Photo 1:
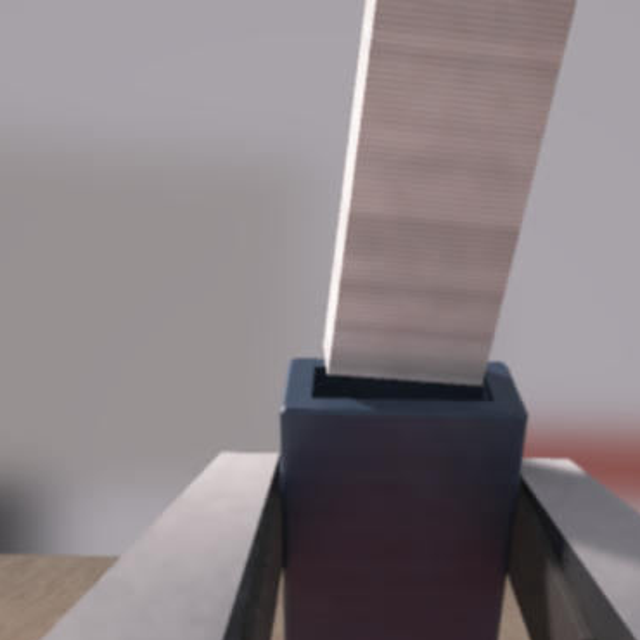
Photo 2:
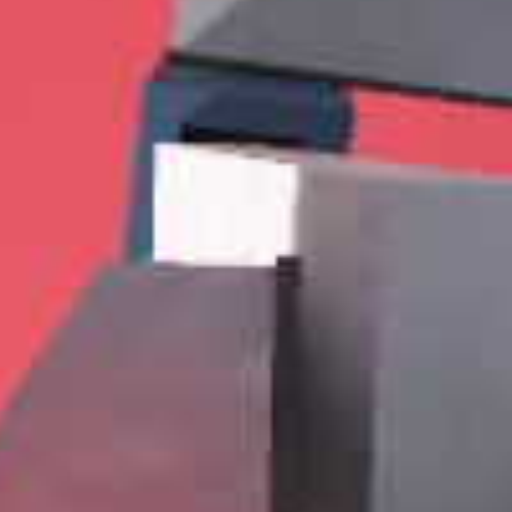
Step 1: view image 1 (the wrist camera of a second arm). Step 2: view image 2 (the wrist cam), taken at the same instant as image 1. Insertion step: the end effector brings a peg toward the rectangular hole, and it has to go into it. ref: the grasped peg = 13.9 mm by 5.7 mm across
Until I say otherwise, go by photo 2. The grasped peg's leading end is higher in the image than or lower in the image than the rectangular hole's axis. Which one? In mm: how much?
Higher, 0.3 mm

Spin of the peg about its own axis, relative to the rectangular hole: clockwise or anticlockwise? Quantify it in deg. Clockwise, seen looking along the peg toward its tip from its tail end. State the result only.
Anticlockwise, 4.9°

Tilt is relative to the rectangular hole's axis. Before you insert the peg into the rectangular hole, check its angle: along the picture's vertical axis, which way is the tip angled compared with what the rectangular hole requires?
Down

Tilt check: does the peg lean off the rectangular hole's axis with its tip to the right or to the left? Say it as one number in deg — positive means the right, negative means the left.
-7.2
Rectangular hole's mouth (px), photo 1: [400, 383]
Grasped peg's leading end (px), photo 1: [401, 364]
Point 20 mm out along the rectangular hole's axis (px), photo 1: [413, 146]
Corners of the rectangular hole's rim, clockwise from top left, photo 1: [314, 366], [483, 369], [494, 401], [310, 398]
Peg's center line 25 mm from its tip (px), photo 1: [456, 64]
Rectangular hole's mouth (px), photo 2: [227, 262]
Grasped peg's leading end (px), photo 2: [200, 260]
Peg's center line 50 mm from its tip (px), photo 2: [313, 331]
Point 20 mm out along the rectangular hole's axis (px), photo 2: [218, 319]
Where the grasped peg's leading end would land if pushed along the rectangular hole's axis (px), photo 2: [200, 257]
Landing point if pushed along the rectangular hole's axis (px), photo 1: [400, 376]

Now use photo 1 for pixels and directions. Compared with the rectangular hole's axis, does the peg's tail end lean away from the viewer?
No

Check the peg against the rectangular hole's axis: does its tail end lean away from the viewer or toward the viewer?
Toward

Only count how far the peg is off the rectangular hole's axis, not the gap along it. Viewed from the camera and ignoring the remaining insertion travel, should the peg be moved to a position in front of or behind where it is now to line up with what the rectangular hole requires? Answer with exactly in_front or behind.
in_front

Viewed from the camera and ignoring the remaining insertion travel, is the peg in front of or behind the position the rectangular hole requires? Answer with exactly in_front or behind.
behind
